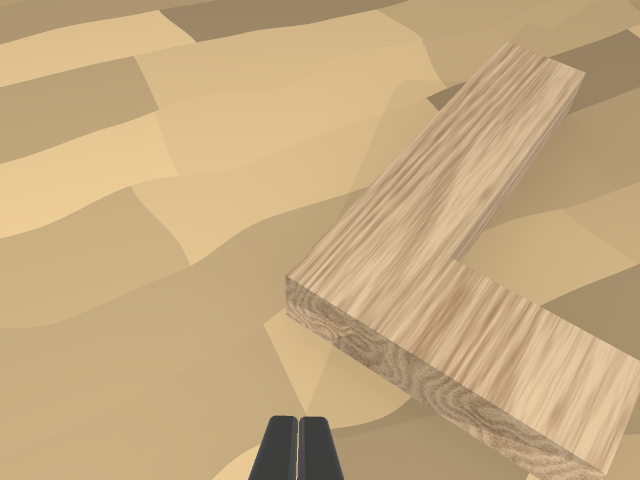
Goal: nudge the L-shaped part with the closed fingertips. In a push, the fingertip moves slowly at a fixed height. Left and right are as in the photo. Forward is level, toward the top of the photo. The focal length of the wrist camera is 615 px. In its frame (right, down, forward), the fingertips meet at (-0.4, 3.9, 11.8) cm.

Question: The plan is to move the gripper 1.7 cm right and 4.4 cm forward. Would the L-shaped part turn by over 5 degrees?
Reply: Yes
